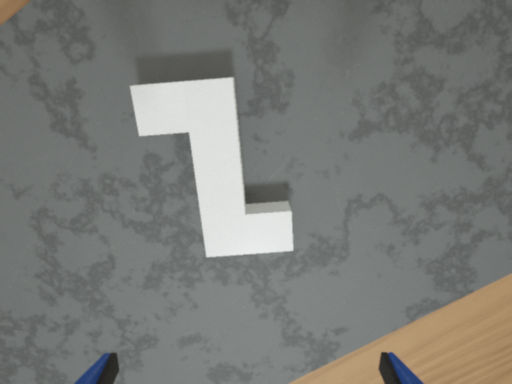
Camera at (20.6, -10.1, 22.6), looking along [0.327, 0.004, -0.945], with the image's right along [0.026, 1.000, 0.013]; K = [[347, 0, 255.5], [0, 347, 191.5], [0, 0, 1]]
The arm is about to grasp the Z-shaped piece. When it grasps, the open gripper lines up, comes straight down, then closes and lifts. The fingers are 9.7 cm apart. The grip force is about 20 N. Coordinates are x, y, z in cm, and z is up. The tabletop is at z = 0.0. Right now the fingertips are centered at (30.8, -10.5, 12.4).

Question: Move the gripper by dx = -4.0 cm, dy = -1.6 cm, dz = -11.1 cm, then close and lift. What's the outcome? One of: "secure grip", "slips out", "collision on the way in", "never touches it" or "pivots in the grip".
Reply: secure grip

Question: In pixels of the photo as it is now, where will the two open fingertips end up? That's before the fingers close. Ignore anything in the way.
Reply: (147, 174) and (299, 175)

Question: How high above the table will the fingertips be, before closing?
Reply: 1.4 cm
